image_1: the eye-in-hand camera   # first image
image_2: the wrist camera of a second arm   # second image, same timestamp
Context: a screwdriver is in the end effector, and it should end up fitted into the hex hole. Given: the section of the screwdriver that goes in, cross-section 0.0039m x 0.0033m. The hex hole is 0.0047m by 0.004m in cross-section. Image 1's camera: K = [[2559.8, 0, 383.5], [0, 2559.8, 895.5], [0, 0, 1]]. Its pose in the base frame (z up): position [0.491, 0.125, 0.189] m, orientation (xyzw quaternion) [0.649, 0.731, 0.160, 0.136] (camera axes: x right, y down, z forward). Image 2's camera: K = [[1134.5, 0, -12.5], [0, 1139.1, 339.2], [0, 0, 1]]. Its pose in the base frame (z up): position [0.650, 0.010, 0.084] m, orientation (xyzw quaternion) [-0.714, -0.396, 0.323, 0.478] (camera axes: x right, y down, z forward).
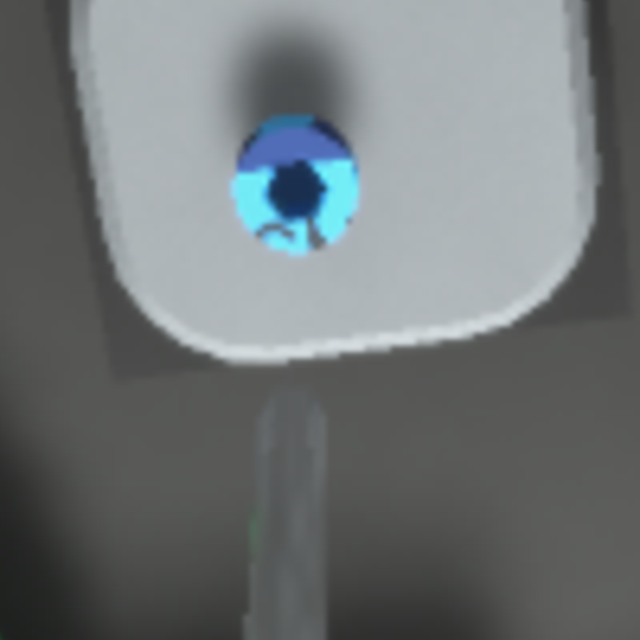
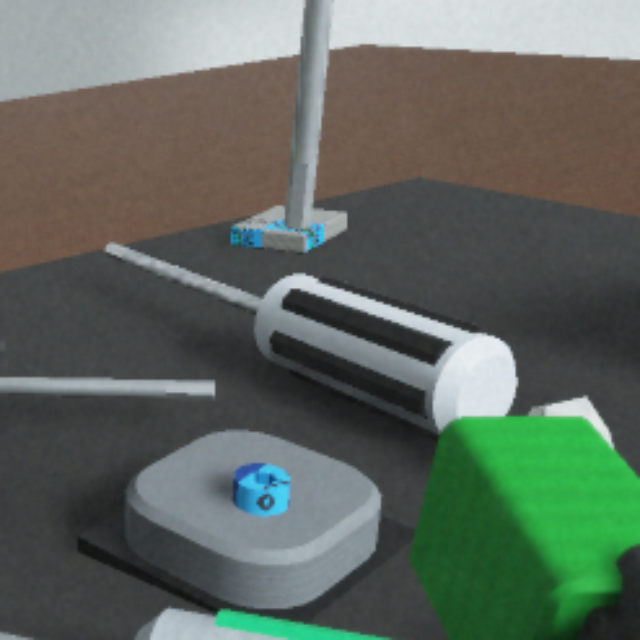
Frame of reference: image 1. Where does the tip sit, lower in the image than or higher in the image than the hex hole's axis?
Lower
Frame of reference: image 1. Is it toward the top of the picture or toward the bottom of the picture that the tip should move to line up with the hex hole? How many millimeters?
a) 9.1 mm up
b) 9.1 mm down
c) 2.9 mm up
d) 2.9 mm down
c
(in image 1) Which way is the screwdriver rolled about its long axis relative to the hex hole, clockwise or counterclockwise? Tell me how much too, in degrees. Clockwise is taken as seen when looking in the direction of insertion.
Hard to tell from this view: somewhere between 11° clockwise and 18° counterclockwise. I'd look again from closer, or from another side.
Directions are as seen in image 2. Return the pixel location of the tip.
(296, 226)
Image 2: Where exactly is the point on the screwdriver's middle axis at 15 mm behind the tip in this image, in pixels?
(306, 125)
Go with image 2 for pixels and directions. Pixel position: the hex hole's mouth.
(262, 476)
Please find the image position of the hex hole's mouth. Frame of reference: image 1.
(296, 190)
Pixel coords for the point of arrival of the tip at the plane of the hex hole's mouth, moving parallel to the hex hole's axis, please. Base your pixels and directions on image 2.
(276, 483)
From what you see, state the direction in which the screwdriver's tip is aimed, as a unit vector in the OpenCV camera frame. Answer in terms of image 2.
[0.02, 0.92, 0.40]
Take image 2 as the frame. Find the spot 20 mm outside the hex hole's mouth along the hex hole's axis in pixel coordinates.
(270, 365)
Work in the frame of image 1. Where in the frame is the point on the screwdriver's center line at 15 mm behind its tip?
(290, 507)
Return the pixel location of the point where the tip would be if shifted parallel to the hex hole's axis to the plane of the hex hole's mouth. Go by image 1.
(300, 230)
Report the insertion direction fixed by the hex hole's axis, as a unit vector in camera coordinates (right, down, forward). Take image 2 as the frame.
[0.03, 0.92, 0.39]
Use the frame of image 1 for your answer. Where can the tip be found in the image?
(292, 414)
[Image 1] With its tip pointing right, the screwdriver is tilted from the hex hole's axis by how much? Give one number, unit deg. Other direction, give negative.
0
